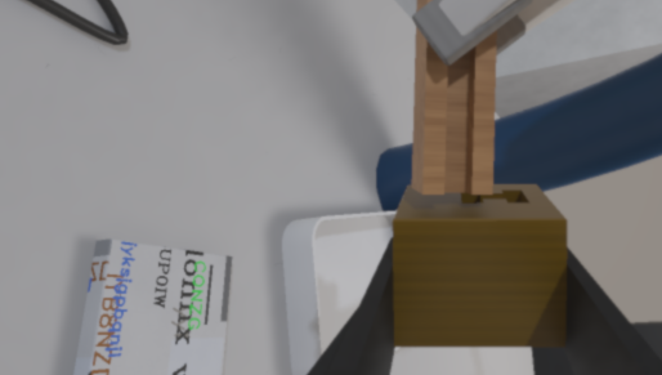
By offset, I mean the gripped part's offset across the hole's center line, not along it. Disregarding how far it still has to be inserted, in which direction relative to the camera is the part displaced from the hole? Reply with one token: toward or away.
toward
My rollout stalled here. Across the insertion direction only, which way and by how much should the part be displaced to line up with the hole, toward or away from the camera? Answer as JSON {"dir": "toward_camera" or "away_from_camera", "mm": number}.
{"dir": "away_from_camera", "mm": 10.9}
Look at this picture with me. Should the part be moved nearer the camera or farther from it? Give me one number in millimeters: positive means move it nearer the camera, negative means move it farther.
-10.9 mm
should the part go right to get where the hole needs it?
yes
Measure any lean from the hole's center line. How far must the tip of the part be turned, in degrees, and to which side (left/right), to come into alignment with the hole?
2 degrees, right
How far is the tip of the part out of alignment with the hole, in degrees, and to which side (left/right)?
2 degrees, left
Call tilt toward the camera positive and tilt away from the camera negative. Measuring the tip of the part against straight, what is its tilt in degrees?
+6°
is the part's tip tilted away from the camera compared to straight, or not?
no
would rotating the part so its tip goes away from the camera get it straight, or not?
yes
